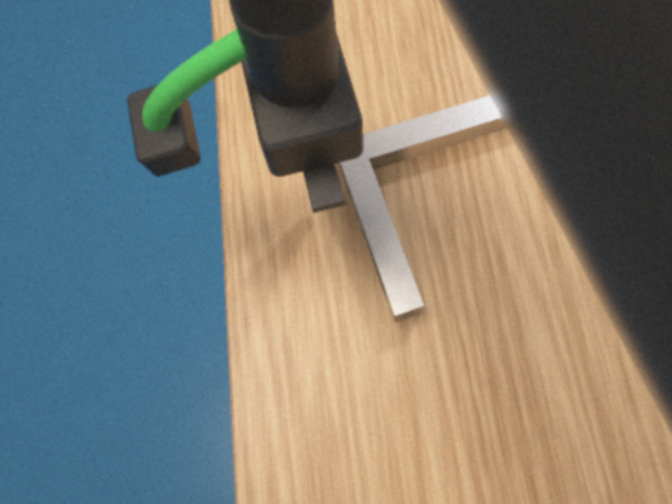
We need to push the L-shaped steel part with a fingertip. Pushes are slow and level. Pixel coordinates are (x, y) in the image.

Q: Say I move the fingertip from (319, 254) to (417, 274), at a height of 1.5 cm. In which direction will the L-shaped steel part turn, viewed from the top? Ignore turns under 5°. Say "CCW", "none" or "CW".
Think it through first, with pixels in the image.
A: In the image, it goes mostly right.
The center of mass is at (417, 172).
The push's line passes below the center of mass.
Pushing right, below the center of mass, turns it counterclockwise.
Answer: CCW
